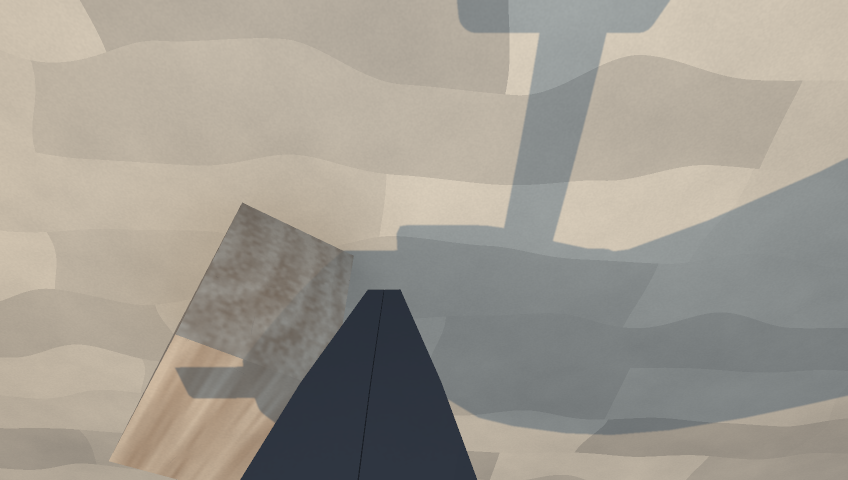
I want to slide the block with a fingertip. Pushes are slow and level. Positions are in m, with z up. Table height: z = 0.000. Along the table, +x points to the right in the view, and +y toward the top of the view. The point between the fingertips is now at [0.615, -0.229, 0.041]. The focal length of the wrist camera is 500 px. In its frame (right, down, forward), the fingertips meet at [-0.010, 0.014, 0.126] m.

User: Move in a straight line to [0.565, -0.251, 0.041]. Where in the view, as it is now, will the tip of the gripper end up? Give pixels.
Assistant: [210, 354]

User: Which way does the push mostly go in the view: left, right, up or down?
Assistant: left

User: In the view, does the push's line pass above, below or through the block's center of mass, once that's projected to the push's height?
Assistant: Above it

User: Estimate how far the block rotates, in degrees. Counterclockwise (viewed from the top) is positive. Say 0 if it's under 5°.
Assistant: 22
